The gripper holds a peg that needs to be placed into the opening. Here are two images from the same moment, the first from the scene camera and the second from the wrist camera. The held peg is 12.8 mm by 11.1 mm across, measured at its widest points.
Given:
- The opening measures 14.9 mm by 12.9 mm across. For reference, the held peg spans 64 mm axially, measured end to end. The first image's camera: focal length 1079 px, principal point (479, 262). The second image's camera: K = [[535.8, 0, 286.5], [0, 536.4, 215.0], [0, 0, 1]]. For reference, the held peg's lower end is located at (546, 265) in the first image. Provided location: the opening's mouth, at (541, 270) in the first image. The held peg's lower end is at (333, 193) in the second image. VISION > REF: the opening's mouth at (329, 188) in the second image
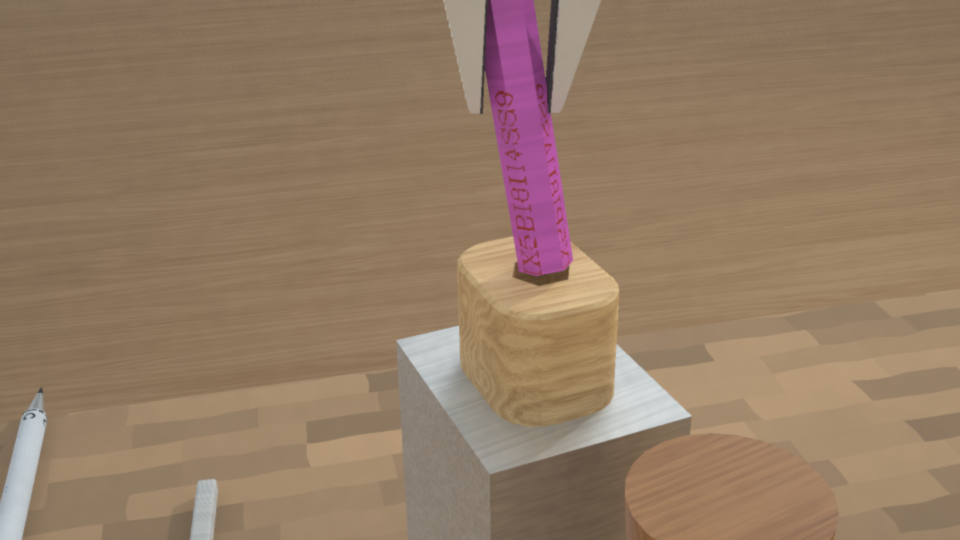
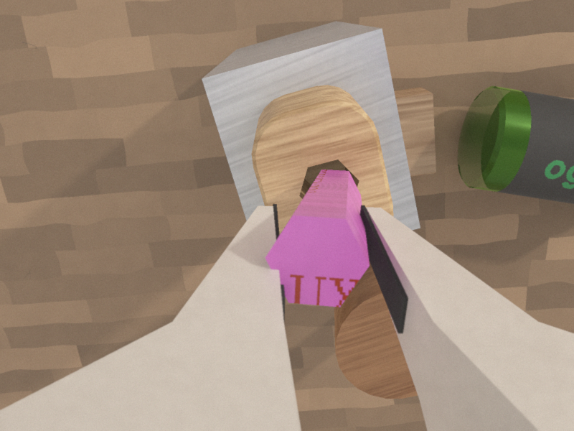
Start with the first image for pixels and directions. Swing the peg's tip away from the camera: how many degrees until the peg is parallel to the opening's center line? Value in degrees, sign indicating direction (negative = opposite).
9
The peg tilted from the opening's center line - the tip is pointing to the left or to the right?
right
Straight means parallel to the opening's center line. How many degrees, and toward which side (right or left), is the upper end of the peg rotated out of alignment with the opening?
9° to the left
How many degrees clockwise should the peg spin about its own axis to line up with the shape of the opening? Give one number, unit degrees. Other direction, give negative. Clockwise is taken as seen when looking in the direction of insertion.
-17
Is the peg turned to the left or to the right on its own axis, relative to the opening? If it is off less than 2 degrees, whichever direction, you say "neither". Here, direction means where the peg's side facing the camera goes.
left
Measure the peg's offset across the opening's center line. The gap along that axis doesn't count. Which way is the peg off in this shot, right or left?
It's off to the right.
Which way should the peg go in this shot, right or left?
It should go left.
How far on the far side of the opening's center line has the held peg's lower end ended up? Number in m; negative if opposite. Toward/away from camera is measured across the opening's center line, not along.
-0.0005
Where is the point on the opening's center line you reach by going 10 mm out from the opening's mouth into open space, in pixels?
(541, 232)
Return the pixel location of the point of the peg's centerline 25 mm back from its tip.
(529, 161)
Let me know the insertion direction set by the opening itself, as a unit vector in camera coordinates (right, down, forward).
[0.02, 0.89, 0.46]
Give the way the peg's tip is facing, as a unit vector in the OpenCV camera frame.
[0.17, 0.94, 0.30]
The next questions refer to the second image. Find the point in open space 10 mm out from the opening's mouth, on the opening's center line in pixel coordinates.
(332, 202)
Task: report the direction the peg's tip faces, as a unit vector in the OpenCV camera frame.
[0.12, -0.17, 0.98]
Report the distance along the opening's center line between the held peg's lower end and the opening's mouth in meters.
0.0016 m
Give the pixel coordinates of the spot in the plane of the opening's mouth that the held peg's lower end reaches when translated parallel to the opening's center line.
(333, 191)
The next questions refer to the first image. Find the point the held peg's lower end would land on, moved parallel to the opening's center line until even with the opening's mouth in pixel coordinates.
(546, 271)
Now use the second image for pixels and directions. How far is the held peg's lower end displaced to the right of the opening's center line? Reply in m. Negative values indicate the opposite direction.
0.0007
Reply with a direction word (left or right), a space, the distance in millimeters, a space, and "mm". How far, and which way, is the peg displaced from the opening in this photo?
right 0.7 mm
